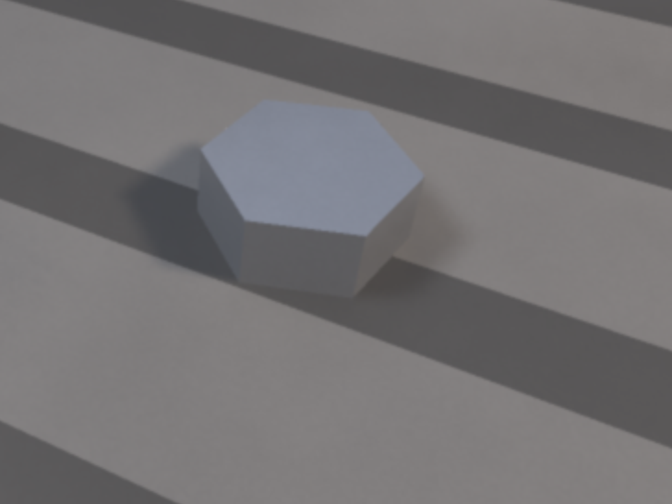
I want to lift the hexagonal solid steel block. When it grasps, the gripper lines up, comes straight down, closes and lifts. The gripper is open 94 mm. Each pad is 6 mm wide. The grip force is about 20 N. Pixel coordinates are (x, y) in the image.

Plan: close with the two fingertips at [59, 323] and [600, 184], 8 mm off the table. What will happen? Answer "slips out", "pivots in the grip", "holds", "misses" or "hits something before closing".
slips out
